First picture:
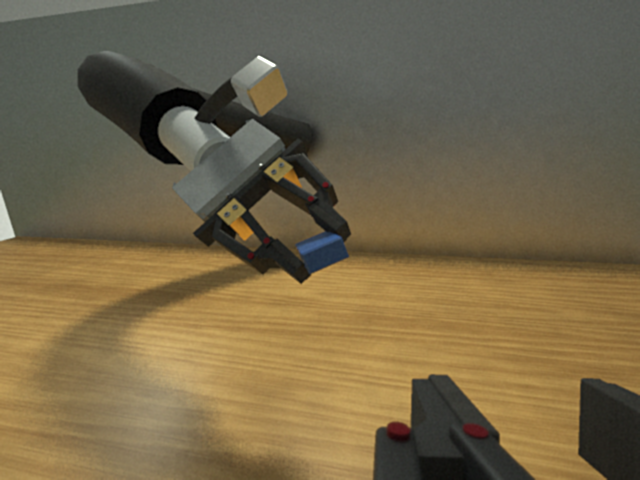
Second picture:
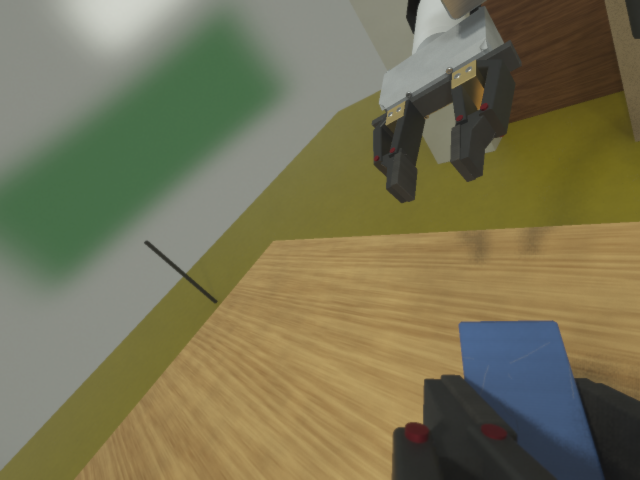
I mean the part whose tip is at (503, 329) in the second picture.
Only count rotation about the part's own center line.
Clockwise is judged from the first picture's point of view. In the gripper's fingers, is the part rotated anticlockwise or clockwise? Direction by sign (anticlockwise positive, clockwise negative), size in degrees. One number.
-20
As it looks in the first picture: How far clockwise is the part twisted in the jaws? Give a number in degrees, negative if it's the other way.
20
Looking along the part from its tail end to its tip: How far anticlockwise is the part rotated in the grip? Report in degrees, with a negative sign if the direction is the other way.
20
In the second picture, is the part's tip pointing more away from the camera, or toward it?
Away
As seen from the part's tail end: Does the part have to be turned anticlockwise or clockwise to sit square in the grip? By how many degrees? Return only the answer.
20° clockwise
